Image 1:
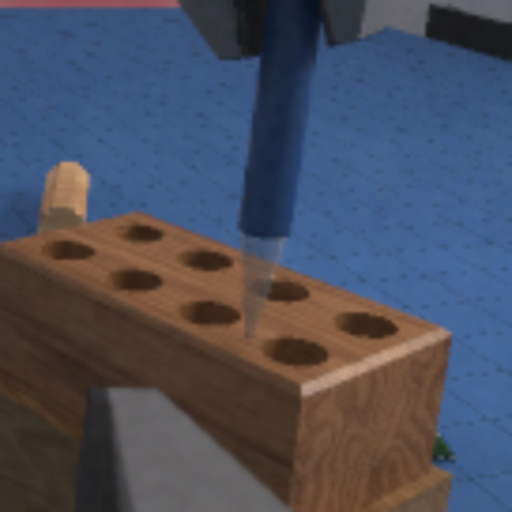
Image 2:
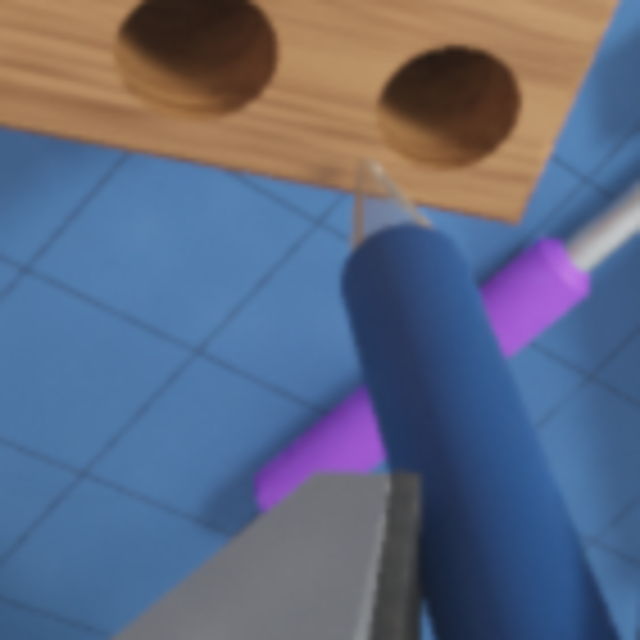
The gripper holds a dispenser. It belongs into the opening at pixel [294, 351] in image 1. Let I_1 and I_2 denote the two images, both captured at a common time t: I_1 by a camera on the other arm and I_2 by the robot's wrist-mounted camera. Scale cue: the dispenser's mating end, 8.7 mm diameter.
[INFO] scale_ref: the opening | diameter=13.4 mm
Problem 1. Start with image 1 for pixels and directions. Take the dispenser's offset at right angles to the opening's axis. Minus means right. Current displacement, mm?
8.8 mm
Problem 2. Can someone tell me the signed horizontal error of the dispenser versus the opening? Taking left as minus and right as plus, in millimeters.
-8.8 mm
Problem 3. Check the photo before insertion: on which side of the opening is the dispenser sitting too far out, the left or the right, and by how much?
The left, 8.8 mm
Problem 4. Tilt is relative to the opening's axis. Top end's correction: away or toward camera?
toward
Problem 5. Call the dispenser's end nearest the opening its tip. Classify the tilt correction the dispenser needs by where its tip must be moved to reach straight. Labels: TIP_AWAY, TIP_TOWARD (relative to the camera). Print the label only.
TIP_AWAY
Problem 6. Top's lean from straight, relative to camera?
8° away from the camera.
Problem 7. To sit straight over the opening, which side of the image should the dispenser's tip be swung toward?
Right
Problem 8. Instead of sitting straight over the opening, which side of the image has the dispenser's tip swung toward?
Left
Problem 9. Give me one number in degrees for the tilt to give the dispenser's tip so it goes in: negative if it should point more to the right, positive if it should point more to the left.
-2°
